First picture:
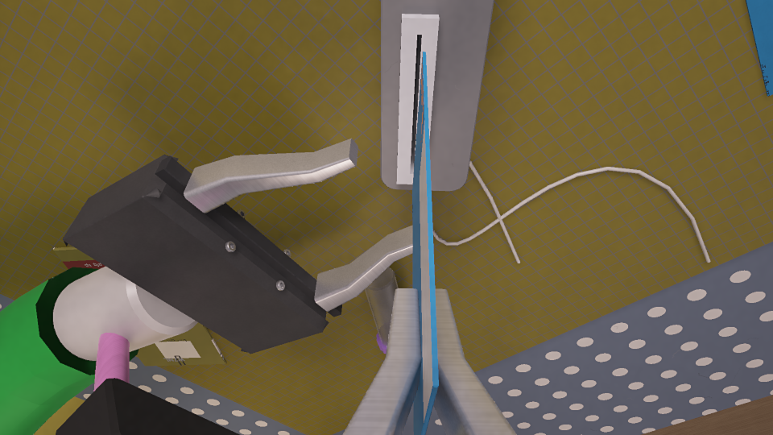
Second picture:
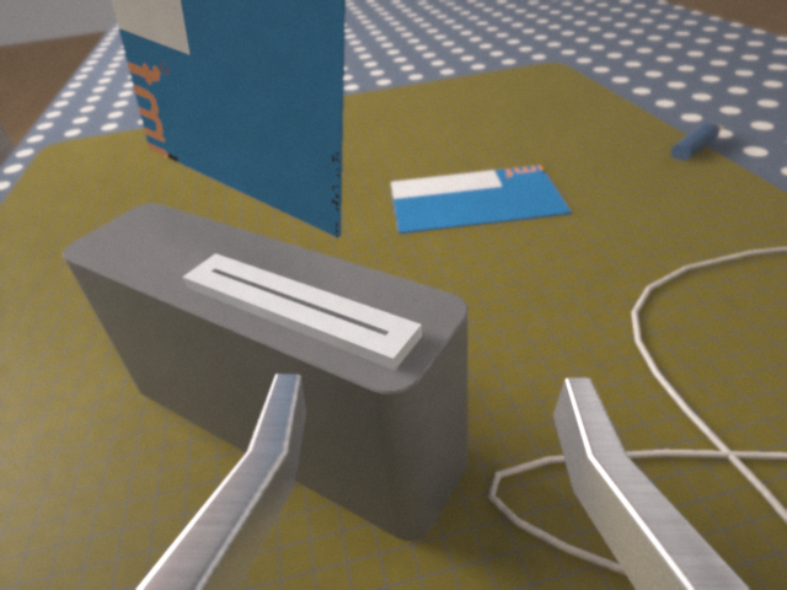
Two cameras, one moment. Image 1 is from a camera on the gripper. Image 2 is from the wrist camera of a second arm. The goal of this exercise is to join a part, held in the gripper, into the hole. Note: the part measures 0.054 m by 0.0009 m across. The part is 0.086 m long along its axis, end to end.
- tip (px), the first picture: [418, 131]
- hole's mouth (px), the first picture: [415, 111]
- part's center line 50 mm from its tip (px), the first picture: [420, 273]
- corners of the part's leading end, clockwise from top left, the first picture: [422, 56], [425, 56], [415, 187], [412, 187]
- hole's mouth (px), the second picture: [291, 298]
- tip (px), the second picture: [238, 189]
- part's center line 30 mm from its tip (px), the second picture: [218, 46]
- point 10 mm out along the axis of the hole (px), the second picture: [283, 264]
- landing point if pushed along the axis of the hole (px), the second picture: [267, 288]
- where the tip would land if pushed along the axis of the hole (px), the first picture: [417, 89]

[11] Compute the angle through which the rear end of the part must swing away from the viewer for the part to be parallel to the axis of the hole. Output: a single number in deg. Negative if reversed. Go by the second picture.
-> +8

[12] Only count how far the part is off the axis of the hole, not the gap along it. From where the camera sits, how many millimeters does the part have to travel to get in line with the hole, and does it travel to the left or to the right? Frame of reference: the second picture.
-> 5 mm, to the right

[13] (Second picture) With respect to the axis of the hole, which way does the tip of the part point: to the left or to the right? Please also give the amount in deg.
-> left, 7°

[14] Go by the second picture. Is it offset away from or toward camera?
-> Away

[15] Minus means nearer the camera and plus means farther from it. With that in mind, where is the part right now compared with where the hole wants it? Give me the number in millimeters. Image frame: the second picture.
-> +7 mm

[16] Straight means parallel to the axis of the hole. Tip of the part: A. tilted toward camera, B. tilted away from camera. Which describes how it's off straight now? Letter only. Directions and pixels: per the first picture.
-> A

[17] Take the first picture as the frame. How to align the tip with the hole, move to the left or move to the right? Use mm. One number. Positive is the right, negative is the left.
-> -1

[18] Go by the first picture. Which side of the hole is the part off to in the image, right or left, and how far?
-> Right, 1 mm
